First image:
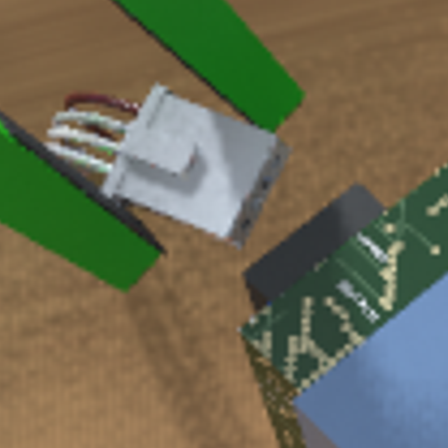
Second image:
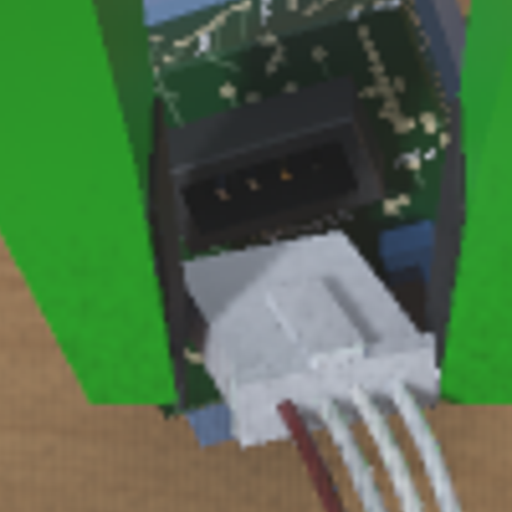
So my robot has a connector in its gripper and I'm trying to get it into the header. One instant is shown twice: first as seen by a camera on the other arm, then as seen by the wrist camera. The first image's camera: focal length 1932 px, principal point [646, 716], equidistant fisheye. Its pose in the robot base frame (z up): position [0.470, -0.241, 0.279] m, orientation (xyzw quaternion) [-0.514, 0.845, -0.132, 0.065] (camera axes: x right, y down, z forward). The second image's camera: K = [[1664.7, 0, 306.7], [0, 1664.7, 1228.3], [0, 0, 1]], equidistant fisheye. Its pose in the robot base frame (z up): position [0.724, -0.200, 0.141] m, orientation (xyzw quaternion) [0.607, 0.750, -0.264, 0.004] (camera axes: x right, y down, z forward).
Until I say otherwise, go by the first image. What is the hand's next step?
Swing the connector's back end 19.0 deg toward the top of the picture, pivoting on its leading end. Turn it 18.2 deg anticlockwise, as seen from its back end. Move the connector 1.0 mm toward the bottom of the picture and 2.2 mm nearer to the camera. Then slide it straight in.
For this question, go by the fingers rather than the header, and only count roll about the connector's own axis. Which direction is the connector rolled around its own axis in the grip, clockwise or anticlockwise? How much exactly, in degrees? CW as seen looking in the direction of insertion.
Anticlockwise, 1.2 deg
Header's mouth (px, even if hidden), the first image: [303, 245]
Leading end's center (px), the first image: [260, 193]
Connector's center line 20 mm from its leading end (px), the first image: [139, 146]
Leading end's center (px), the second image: [258, 271]
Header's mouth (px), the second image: [269, 188]
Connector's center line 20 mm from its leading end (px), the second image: [338, 391]
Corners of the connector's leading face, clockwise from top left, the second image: [171, 262], [340, 230], [340, 281], [176, 314]
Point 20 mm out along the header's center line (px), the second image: [266, 304]
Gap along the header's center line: 11.2 mm
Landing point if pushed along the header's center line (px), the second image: [259, 208]
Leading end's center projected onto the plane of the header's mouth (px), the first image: [314, 245]
